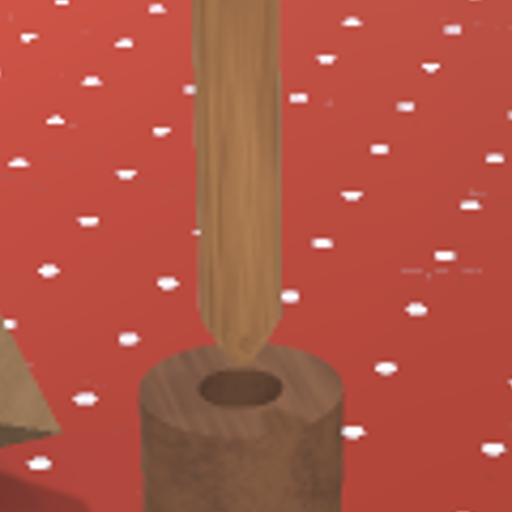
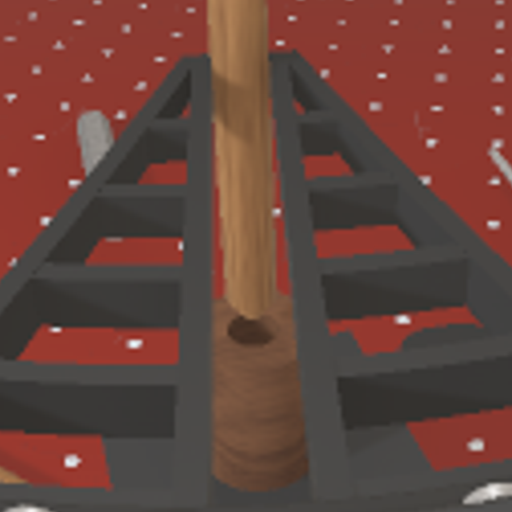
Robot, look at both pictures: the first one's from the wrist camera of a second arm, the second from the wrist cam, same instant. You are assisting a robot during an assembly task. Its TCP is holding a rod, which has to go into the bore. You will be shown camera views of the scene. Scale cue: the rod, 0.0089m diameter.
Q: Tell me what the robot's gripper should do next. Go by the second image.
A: It's lined up and straight, so slide it straight in.
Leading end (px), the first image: (241, 358)
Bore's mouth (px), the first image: (240, 388)
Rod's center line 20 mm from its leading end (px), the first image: (238, 188)
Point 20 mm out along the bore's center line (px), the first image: (237, 220)
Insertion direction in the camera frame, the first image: [0.06, 0.87, 0.49]
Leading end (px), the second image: (252, 315)
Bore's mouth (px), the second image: (253, 329)
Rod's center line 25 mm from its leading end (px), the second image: (247, 212)
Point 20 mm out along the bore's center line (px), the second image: (249, 250)
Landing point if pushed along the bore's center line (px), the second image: (253, 328)
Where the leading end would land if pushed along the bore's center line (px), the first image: (242, 388)
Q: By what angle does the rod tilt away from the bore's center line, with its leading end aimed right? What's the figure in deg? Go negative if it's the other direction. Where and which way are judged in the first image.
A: 0
